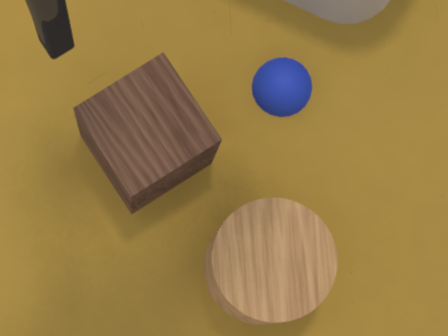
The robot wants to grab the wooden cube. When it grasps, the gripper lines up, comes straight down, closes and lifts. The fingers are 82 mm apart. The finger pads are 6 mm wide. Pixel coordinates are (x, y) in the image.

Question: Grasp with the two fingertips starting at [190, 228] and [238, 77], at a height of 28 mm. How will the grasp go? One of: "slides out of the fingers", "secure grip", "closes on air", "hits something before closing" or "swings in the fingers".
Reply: slides out of the fingers
